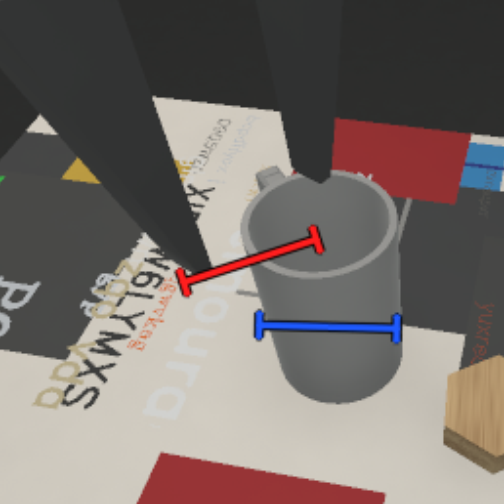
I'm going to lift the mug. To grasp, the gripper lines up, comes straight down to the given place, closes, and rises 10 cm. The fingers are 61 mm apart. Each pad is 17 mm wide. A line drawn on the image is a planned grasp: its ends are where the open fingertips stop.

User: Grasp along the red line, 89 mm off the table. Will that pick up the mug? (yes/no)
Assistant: yes
